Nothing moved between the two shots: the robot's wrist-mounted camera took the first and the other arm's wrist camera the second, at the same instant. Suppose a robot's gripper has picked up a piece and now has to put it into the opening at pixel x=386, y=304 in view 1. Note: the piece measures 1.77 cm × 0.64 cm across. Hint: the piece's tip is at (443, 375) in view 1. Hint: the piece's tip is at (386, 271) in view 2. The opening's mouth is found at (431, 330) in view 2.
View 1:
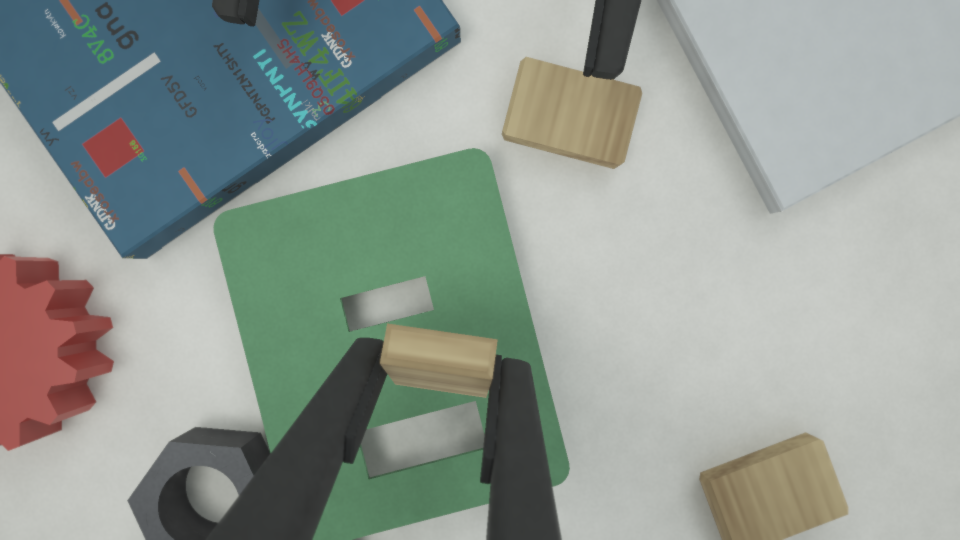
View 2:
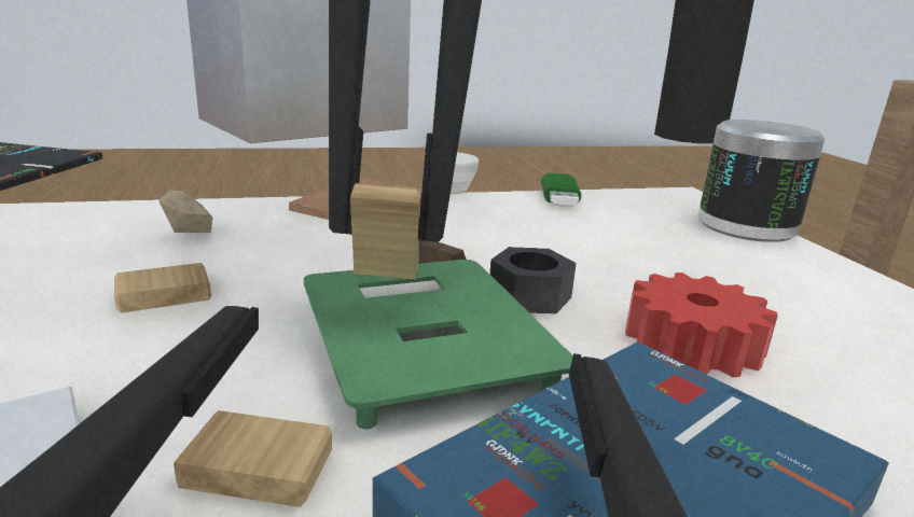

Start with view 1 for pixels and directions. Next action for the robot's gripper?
Swing the piece's back end 17° toward the bottom of the picture, pivoting on its tip. Roll it 23° anticlockwise, as seen from its back end. Shift the piece 0.0125 m to the left and 0.0133 m toward the top of the picture. Then guide it straight in.
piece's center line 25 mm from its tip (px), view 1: (439, 353)
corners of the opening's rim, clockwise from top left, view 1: (339, 298), (425, 276), (434, 310), (348, 332)
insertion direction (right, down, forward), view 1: [-0.01, 0.00, 1.00]
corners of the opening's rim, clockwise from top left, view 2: (395, 328), (458, 320), (467, 332), (403, 341)
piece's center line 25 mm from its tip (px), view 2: (386, 199)
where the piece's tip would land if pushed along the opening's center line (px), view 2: (386, 308)
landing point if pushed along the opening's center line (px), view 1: (445, 366)
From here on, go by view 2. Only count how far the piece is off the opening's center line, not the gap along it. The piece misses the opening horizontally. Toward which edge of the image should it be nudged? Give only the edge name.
right
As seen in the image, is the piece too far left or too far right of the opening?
Too far left
